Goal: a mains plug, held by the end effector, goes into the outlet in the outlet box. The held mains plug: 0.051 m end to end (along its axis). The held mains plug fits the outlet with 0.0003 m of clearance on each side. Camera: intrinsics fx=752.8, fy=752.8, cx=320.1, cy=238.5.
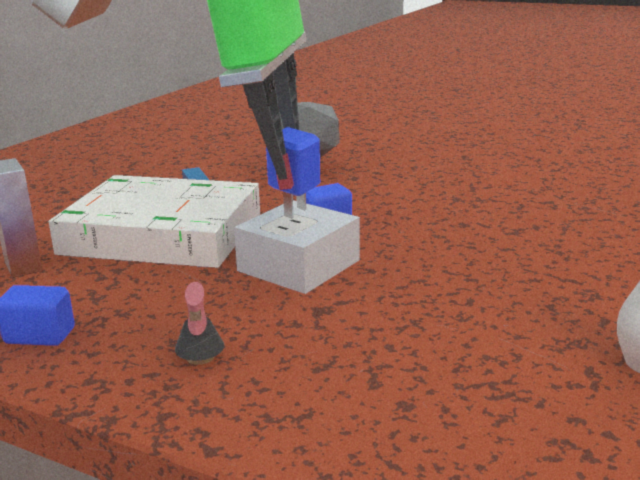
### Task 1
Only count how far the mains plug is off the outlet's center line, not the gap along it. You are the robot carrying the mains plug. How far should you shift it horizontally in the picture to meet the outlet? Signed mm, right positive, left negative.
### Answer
-4 mm

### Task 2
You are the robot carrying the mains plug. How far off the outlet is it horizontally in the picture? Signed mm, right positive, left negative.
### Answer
+4 mm

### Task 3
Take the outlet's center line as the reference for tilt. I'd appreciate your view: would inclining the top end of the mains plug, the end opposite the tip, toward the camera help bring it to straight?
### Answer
No

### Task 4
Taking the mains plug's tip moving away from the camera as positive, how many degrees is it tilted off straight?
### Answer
6.8°

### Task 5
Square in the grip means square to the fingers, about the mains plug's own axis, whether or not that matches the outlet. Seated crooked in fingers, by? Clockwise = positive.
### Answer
+27.3°

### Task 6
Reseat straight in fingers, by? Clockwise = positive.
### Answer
-27.3°

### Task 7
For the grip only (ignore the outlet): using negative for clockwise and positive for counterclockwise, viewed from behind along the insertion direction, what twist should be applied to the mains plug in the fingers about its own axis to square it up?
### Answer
27.3°
